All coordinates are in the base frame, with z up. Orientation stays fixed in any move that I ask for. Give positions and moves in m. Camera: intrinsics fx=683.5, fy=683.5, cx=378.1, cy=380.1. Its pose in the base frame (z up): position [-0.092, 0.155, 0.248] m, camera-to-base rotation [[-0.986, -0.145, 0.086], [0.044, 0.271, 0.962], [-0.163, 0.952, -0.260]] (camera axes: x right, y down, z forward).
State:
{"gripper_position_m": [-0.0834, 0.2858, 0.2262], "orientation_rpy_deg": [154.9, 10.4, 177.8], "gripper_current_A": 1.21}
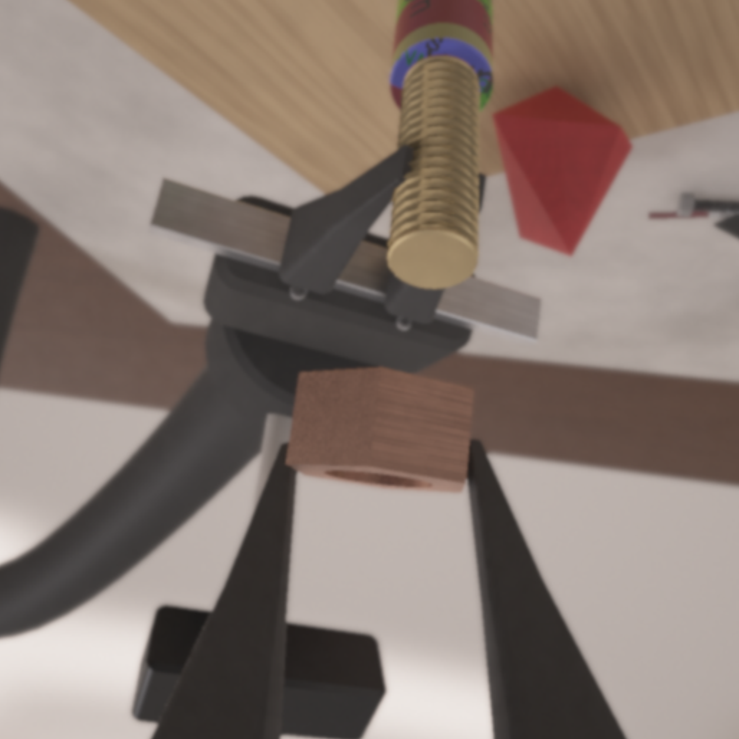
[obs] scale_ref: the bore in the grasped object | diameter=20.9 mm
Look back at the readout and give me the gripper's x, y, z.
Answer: [-0.0834, 0.2858, 0.2262]

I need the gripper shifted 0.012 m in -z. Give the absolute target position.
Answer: [-0.0834, 0.2858, 0.2142]

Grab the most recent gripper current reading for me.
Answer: 1.21 A
